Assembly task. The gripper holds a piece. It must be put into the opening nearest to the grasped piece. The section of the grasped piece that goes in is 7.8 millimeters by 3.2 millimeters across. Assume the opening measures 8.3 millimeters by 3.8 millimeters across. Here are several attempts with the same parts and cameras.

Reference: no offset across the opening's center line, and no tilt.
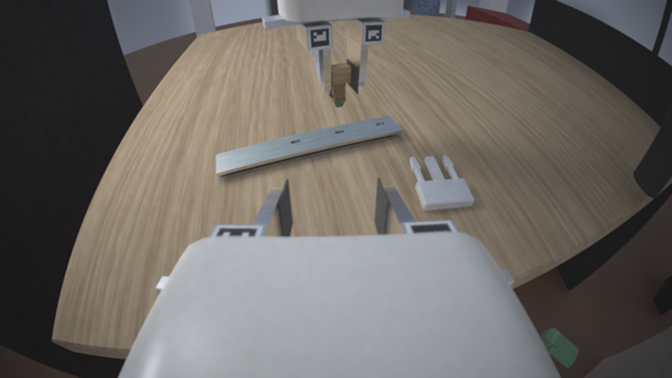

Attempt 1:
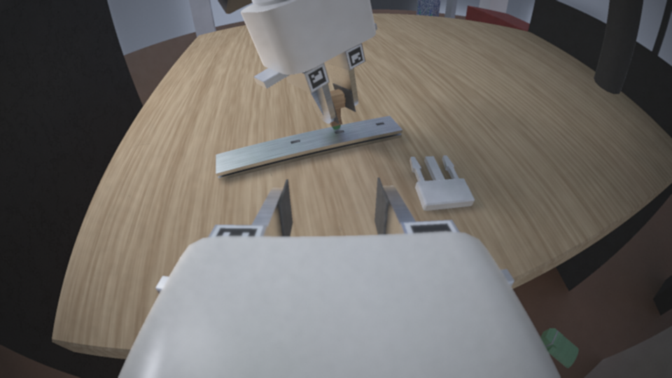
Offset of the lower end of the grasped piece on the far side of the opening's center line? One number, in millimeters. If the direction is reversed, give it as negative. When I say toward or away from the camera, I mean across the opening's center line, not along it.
3.8
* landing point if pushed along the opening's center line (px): [336, 129]
